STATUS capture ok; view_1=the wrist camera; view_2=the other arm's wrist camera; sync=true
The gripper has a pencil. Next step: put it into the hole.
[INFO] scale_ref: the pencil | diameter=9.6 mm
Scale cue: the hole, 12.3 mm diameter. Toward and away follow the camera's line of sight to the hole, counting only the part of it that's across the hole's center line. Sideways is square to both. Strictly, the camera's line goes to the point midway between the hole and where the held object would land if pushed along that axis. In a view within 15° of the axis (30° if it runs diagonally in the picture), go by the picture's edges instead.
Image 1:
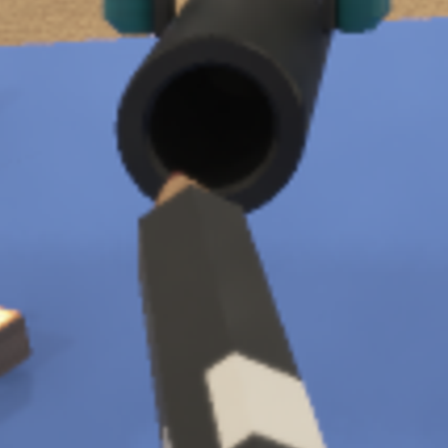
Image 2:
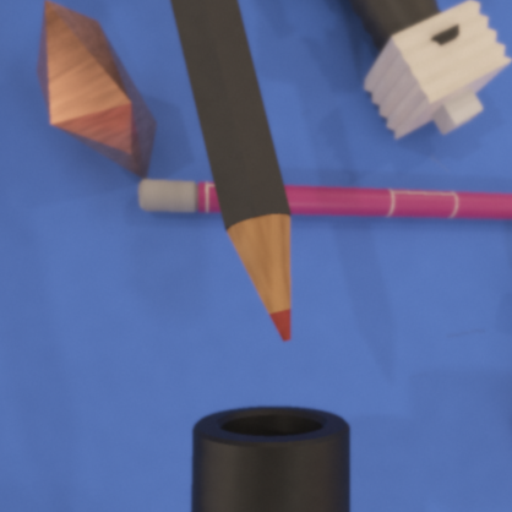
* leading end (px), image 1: (176, 178)
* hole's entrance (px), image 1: (211, 129)
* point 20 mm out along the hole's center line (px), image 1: (175, 206)
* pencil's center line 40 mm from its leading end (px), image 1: (225, 388)
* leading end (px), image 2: (287, 340)
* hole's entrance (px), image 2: (272, 420)
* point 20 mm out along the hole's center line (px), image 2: (273, 256)
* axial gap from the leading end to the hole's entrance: 9.6 mm
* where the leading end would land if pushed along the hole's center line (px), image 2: (286, 418)
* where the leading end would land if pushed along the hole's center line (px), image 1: (193, 143)

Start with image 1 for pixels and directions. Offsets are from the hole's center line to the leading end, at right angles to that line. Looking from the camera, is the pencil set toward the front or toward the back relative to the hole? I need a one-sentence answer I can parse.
It is set toward the back.

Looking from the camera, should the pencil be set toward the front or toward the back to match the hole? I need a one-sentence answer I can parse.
It should be set toward the front.

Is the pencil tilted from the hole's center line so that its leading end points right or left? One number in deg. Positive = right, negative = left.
-13

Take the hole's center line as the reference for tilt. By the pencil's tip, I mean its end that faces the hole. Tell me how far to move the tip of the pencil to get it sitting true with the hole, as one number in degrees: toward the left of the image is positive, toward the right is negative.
-13°

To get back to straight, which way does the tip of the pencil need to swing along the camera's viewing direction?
Toward the camera

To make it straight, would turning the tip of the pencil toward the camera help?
Yes

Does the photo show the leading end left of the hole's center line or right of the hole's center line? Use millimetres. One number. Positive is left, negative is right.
+1.0

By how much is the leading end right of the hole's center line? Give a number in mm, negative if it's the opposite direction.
-1.0
